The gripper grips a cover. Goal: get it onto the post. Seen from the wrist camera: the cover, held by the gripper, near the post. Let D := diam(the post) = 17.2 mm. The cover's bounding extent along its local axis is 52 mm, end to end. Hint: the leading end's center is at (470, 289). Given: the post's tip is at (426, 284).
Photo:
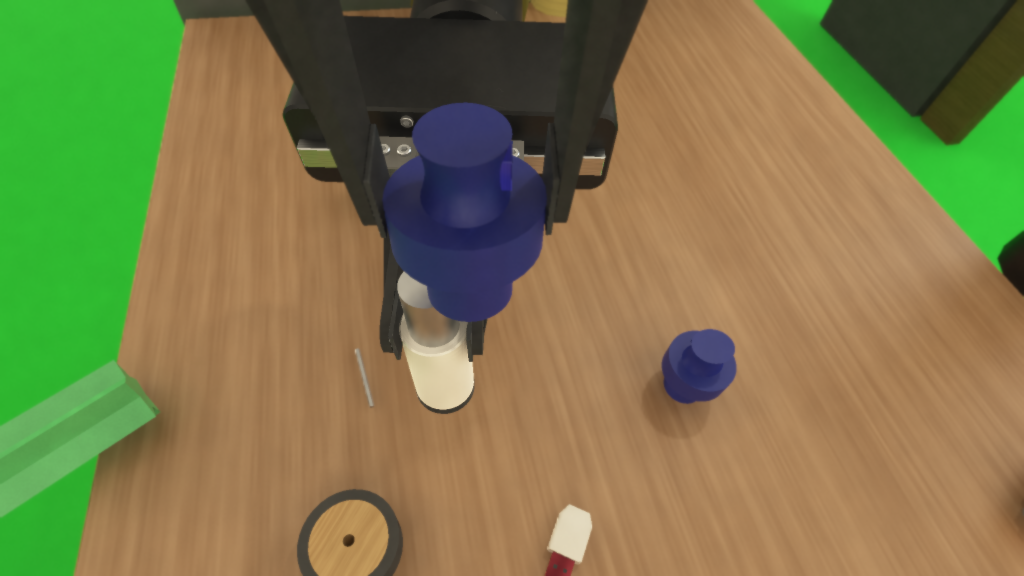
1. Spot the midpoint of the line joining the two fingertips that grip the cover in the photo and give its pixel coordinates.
(466, 209)
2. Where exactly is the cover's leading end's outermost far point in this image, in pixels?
(465, 259)
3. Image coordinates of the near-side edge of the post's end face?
(428, 308)
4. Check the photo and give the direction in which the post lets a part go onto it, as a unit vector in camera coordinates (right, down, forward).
[-0.02, 0.57, 0.82]
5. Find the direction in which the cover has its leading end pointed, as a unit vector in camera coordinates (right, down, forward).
[-0.03, 0.66, 0.75]
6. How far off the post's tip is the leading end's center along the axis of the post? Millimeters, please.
2.7 mm
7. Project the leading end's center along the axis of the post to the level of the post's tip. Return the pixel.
(470, 294)
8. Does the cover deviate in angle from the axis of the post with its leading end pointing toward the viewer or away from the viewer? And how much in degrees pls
6 degrees toward
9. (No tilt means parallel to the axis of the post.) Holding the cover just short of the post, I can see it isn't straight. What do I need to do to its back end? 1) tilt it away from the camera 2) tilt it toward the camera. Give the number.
2
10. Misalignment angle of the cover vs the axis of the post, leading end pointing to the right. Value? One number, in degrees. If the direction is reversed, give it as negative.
-1
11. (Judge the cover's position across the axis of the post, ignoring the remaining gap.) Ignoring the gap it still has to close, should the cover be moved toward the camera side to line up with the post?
No
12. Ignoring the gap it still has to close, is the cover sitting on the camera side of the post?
Yes
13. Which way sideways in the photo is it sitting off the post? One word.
right
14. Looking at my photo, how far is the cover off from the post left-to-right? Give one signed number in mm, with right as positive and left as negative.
+12.5 mm
